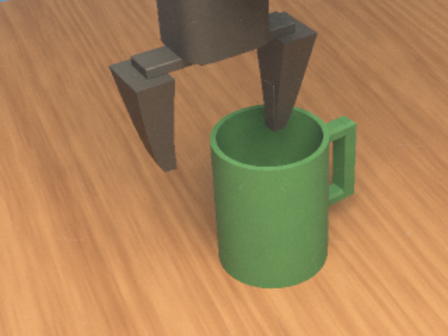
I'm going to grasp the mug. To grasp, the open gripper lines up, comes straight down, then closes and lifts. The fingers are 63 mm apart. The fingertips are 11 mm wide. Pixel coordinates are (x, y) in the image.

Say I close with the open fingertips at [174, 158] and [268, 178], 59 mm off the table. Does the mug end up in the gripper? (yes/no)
yes
